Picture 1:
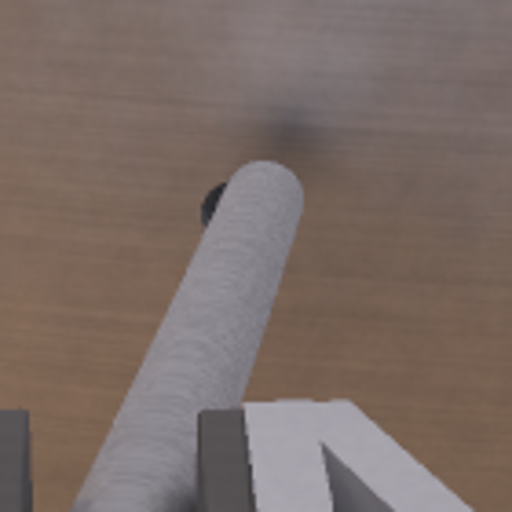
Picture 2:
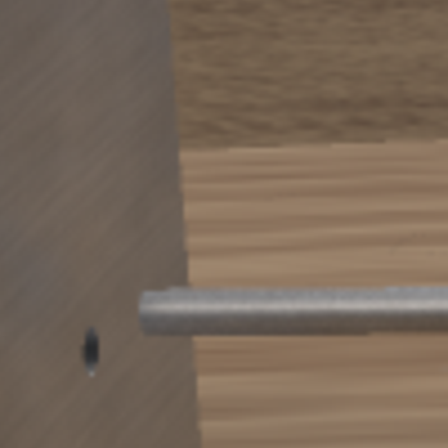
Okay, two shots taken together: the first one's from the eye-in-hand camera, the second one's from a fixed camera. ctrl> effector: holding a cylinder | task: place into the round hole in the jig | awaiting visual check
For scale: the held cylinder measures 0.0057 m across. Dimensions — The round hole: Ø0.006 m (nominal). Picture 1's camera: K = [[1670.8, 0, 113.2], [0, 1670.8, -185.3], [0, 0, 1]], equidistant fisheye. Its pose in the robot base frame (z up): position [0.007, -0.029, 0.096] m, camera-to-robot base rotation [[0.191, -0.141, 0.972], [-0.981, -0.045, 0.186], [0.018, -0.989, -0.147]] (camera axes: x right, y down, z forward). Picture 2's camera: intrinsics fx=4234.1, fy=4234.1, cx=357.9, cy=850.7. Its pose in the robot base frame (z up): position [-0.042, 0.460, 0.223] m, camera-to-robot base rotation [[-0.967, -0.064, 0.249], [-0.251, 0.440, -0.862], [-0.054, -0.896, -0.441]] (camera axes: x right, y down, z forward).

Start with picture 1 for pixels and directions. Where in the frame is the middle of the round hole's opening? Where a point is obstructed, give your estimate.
(239, 216)
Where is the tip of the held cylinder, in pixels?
(264, 198)
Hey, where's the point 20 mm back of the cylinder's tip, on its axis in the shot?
(224, 300)
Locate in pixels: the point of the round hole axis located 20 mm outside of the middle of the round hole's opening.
(202, 327)
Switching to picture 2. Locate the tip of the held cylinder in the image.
(146, 313)
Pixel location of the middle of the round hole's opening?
(91, 351)
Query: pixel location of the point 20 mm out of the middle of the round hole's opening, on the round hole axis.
(244, 356)
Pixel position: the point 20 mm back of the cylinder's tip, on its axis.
(299, 312)
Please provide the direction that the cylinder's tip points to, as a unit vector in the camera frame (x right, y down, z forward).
[-0.96, -0.03, 0.28]
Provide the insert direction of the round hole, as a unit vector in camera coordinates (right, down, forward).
[-0.97, -0.06, 0.25]
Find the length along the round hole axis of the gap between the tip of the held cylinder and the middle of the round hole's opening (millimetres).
6.9
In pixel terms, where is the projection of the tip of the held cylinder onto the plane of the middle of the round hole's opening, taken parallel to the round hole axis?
(94, 311)
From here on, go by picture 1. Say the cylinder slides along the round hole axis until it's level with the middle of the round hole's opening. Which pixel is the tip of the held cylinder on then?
(274, 166)
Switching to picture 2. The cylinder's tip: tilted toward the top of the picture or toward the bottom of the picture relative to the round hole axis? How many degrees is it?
2 degrees down
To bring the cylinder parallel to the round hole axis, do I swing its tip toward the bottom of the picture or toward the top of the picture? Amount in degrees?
2 degrees up
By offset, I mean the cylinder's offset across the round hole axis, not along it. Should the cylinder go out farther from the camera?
No
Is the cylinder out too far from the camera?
Yes
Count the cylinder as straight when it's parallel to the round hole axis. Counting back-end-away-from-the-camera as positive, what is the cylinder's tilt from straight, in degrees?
-2 degrees
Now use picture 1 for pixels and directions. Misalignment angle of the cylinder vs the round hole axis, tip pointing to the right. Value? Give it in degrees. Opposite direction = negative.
2
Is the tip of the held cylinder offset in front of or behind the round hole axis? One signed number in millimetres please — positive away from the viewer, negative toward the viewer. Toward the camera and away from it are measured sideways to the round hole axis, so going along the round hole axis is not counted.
-4.8
